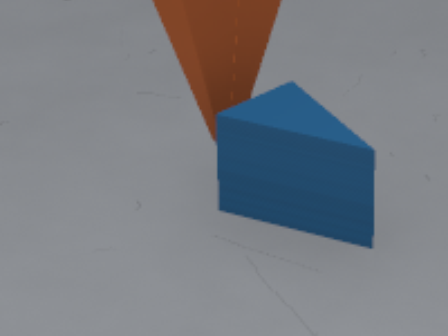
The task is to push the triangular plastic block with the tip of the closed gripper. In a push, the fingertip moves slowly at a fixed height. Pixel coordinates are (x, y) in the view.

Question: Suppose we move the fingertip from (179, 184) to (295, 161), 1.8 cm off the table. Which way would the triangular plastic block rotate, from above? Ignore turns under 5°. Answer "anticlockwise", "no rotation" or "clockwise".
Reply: clockwise
